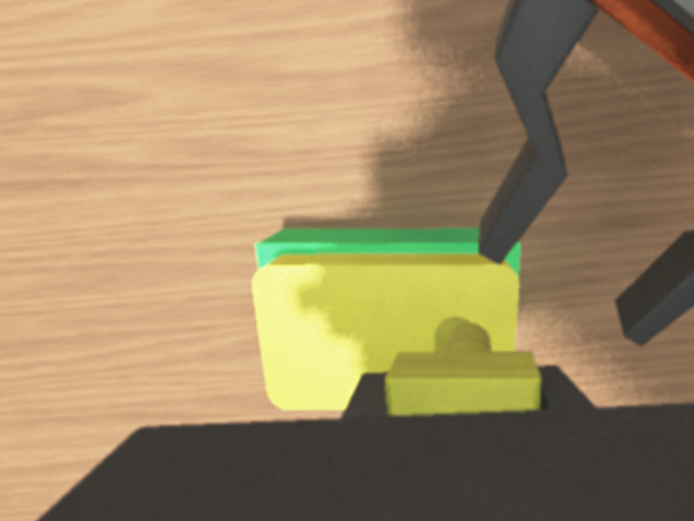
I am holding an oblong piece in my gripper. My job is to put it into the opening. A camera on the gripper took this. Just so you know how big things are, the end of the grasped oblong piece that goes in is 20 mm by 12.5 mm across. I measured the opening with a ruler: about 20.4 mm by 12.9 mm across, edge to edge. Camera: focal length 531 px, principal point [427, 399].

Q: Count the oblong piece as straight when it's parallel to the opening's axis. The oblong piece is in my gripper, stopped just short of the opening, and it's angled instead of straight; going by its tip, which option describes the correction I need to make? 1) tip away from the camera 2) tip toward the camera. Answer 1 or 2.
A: 2

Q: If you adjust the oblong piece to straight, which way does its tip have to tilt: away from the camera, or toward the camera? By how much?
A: Toward the camera, 4 degrees

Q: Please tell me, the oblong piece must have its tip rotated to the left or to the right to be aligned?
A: To the left.

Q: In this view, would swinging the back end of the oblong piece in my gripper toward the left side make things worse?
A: Yes

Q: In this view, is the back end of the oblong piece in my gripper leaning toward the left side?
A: Yes

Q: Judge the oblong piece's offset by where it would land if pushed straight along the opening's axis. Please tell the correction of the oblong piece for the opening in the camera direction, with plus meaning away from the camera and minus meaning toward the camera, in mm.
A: +1.2 mm

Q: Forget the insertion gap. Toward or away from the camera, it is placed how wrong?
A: Too much toward the camera

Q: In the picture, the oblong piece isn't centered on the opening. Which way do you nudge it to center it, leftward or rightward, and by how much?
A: Leftward, 3.6 mm
